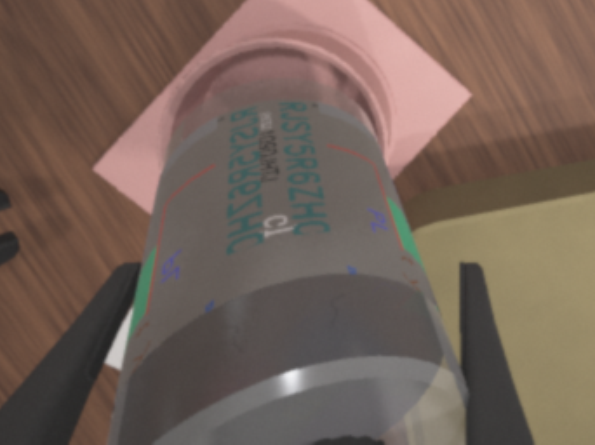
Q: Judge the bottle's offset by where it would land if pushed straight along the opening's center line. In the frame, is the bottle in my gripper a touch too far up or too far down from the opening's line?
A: up
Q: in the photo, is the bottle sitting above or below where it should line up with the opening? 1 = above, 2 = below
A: 1
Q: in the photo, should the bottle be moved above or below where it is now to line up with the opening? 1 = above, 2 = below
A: 2
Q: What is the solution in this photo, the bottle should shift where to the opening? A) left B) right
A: A
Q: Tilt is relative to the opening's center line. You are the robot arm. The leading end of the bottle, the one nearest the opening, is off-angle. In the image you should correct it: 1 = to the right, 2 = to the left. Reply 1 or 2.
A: 1
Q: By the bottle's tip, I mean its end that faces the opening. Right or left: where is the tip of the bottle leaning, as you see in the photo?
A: left
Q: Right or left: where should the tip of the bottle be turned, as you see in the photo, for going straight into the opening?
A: right
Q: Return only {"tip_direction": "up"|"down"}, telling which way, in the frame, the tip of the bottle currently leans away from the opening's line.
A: {"tip_direction": "up"}
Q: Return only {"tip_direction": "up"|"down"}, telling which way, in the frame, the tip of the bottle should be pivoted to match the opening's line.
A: {"tip_direction": "down"}
